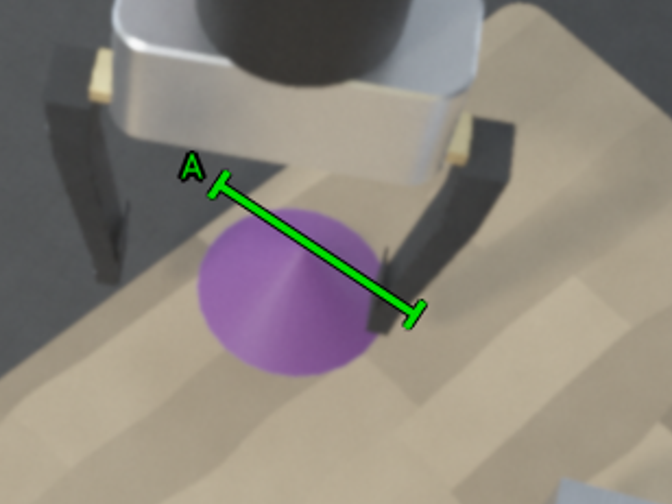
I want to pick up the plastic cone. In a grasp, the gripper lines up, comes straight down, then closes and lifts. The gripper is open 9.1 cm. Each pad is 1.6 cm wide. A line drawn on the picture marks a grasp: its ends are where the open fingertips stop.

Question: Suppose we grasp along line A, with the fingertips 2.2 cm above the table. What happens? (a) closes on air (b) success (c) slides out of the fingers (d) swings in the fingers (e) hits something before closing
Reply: c
